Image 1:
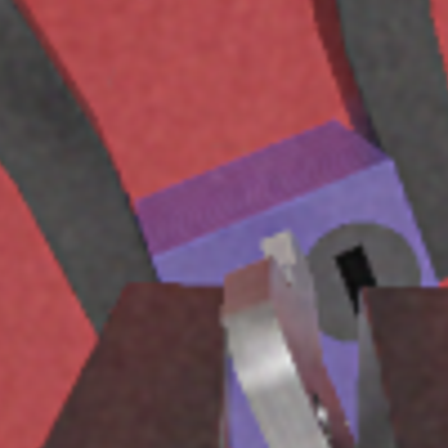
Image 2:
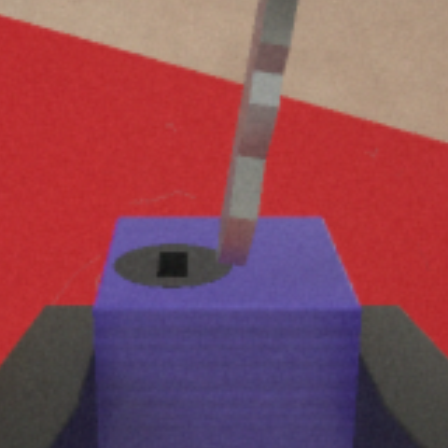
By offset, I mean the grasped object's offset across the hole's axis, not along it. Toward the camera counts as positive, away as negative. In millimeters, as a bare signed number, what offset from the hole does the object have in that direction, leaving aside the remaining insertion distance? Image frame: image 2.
7.3
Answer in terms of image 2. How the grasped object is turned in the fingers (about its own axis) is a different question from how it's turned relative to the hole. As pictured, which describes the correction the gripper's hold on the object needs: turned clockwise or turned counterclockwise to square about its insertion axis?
It needs to be turned clockwise.
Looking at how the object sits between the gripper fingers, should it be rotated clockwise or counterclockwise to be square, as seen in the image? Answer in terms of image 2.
Clockwise
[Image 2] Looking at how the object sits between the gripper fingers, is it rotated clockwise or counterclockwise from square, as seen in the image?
Counterclockwise
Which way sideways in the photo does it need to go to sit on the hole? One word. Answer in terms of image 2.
left
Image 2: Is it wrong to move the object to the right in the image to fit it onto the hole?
Yes
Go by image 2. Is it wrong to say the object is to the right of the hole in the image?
No
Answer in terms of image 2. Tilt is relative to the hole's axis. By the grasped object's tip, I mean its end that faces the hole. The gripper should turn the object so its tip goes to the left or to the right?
So the tip goes to the right.
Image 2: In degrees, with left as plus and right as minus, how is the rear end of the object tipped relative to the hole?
-9°
